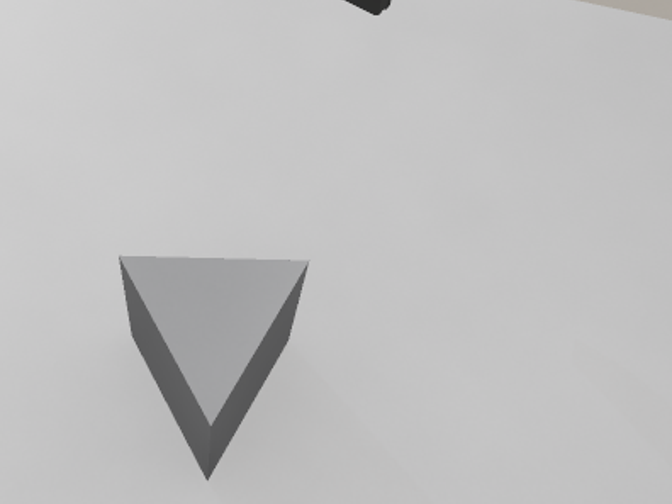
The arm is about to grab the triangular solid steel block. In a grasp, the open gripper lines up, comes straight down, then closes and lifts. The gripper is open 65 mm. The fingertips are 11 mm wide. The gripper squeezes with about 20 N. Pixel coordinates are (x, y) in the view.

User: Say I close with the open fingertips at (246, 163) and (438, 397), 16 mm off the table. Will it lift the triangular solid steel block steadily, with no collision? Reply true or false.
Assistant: false
